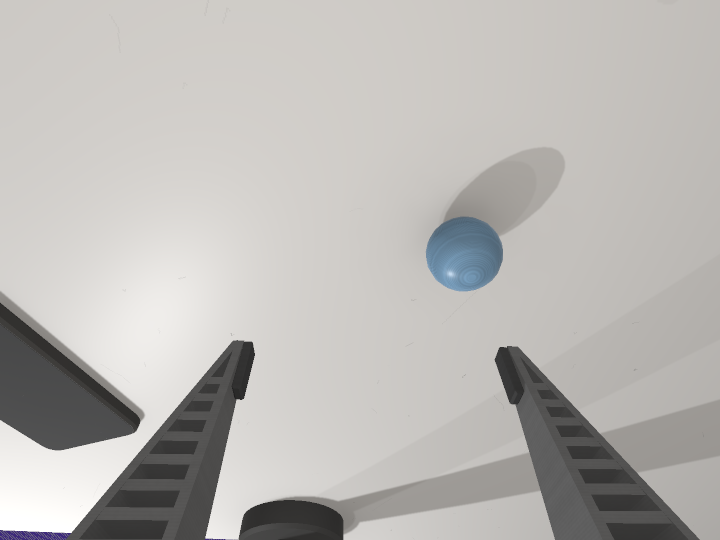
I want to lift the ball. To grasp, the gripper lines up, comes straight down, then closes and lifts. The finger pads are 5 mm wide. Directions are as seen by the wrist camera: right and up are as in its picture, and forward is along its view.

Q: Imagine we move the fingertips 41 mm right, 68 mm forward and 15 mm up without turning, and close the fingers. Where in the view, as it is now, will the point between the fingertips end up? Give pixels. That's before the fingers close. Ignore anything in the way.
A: [466, 283]

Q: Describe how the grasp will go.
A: A finger catches its edge, and pushes it aside.
